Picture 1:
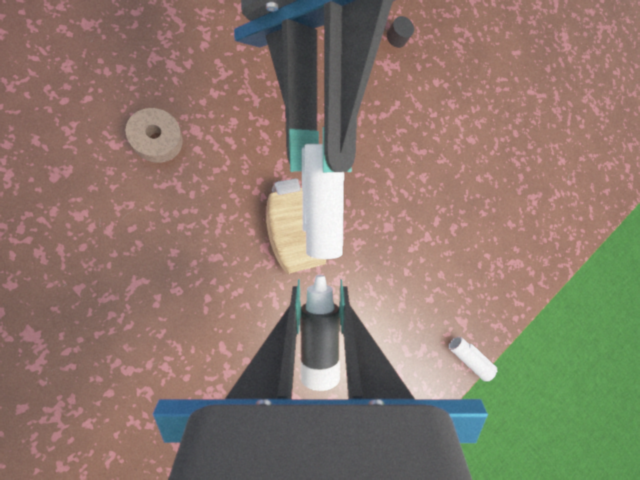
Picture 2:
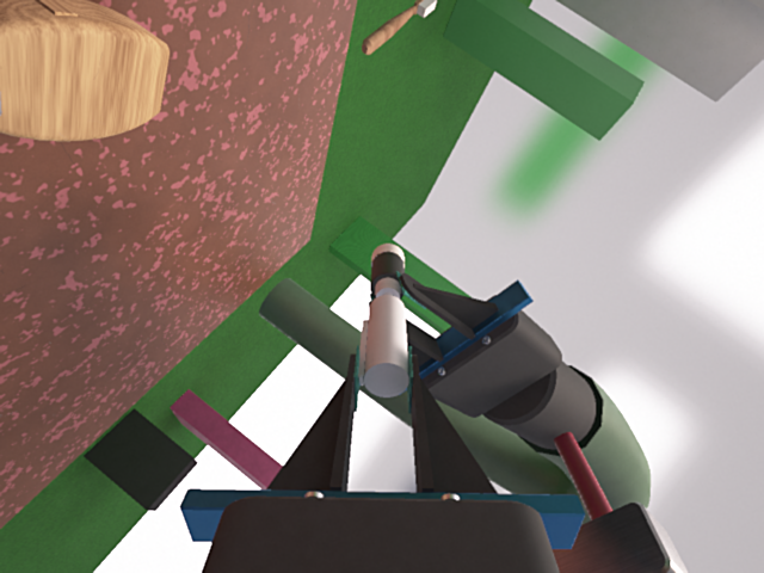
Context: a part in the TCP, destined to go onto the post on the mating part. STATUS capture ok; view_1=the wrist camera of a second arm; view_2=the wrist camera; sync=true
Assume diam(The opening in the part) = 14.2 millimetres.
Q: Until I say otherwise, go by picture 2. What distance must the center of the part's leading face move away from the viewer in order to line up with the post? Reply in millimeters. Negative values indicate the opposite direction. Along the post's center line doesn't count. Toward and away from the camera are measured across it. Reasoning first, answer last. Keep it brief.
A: Picture 2: leading end at (386, 309), post at (387, 304)
Picture 1: leading end at (324, 253), post at (319, 276)
Let g be the gap along the axis, d the offset away from picture 2's camera, and s the offset to the right in picture 2
s ≈ -0.5 mm
In picture 2 it looks 2.5 mm out along the axis: 0.53 g + 0.85 d = 2.5
In picture 1 it looks 10.5 mm out along the axis: 0.94 g - 0.24 d - 0.23 s = 10.5
Solving: g = 10.2 mm, d = -3.4 mm
So: +3.4
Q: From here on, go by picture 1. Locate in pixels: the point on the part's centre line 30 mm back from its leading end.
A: (324, 189)
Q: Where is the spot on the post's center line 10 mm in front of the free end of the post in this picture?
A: (319, 255)
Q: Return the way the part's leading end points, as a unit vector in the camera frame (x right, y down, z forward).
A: [0.00, 0.97, 0.23]
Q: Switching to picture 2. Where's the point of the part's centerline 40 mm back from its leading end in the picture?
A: (386, 364)
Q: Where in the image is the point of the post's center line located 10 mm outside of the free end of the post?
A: (387, 315)
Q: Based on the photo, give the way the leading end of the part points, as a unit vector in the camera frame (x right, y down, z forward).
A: [0.01, -0.49, 0.87]
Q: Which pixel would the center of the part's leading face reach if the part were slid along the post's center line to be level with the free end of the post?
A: (386, 299)
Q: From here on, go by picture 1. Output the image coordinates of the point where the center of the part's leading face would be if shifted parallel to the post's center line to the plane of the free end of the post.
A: (324, 274)
